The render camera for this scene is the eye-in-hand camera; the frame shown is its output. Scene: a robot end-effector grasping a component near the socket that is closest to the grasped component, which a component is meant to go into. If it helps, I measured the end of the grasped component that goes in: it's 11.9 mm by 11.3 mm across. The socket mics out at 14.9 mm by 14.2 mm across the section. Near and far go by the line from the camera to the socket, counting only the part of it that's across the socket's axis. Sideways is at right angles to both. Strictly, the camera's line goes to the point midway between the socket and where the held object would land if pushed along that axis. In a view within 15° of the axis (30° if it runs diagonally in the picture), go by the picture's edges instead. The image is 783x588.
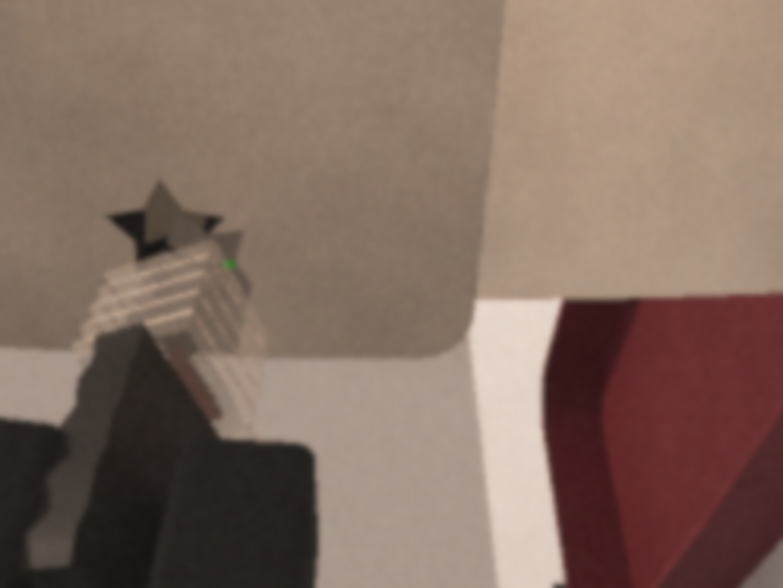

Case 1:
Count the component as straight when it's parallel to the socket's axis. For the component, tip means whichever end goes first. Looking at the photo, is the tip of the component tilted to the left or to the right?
To the right.
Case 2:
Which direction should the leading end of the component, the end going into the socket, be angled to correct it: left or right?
left
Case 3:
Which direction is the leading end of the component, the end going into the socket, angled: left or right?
right
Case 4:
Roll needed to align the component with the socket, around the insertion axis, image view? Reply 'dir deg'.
cw 22
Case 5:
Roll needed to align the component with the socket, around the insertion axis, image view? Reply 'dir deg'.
cw 22
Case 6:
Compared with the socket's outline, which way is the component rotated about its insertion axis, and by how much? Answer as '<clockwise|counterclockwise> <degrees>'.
counterclockwise 22
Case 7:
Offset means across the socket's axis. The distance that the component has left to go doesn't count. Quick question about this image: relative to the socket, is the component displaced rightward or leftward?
It's displaced rightward.
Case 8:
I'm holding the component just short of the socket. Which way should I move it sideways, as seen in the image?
Left.
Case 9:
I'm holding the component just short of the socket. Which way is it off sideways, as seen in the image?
Right.
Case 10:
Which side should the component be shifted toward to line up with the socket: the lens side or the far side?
the far side
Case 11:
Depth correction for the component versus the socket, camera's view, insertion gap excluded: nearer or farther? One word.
farther
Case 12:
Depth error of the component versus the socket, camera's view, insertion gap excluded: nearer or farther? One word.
nearer
